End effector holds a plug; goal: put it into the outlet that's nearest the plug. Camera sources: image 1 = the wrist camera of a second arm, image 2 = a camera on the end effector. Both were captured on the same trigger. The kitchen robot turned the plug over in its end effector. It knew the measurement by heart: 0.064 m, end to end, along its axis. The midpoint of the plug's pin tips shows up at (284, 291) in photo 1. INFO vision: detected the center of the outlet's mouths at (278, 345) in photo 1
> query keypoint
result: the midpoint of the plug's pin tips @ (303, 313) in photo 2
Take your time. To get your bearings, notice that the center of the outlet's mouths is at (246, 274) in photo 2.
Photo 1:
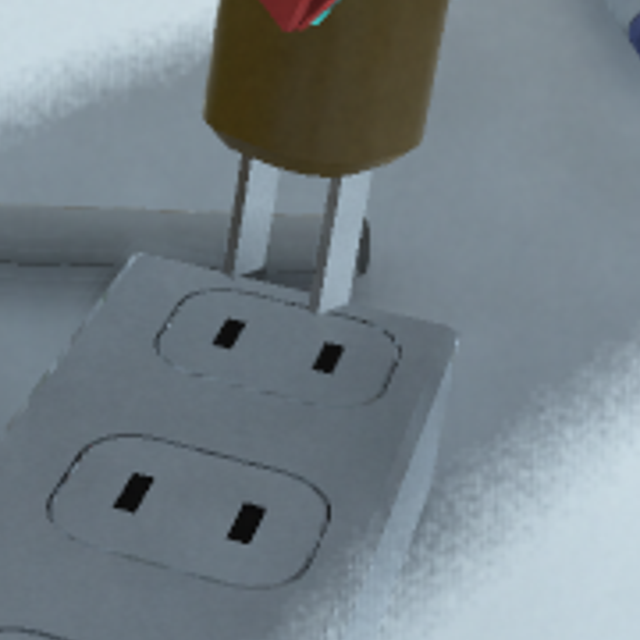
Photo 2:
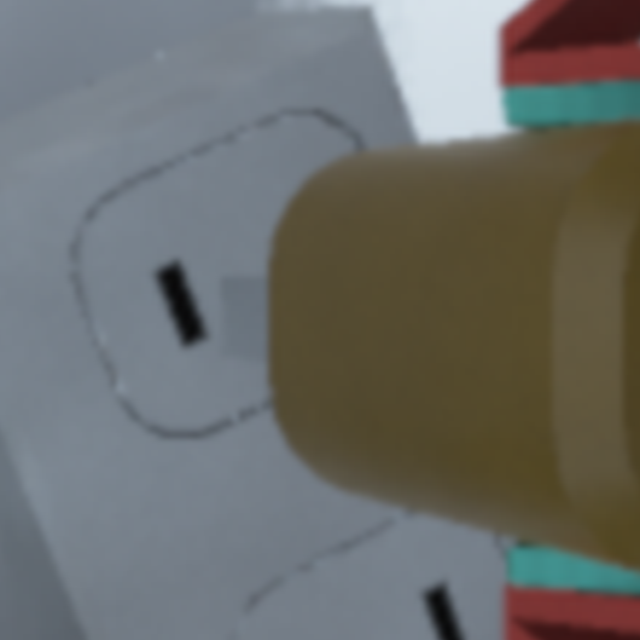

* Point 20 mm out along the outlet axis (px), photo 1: (299, 201)
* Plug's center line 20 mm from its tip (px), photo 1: (311, 134)
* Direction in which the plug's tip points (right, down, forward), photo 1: [-0.12, 0.93, 0.35]
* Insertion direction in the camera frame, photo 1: [-0.08, 0.89, 0.45]
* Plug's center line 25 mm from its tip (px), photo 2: (440, 324)
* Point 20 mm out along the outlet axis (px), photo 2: (350, 303)
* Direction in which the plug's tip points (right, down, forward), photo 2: [-0.25, 0.03, 0.97]
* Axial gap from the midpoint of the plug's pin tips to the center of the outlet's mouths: 9.1 mm
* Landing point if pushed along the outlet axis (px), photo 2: (259, 299)
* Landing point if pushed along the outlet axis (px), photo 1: (275, 355)

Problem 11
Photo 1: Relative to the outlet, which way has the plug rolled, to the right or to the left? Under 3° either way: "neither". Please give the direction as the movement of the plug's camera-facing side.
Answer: Left

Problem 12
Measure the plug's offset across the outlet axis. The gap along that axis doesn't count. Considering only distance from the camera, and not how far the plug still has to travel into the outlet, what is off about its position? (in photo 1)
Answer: It is too close to the camera

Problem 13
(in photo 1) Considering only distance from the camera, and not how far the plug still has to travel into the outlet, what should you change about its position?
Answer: Move it farther from the camera

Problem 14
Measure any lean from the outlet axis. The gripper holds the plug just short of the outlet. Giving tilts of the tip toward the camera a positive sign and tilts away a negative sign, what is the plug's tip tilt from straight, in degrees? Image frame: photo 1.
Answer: +6°

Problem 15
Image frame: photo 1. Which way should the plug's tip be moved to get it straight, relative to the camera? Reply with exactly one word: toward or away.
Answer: away

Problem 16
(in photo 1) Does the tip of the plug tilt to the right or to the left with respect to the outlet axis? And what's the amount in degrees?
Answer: 1° left

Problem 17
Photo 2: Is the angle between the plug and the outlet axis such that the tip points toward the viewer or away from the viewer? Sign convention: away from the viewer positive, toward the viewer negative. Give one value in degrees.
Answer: 4

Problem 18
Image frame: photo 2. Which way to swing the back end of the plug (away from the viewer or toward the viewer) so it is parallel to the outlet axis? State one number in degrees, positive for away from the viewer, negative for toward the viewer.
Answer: 4

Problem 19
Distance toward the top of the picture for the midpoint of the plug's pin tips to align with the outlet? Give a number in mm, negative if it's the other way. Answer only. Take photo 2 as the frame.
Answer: 1.8

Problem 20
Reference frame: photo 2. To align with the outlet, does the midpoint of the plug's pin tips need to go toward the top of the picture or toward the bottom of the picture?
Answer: Up

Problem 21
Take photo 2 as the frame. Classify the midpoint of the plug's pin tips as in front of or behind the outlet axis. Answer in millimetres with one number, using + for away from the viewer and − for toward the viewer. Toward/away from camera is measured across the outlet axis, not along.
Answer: 1.8

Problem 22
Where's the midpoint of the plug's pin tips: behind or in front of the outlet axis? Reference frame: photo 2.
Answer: Behind
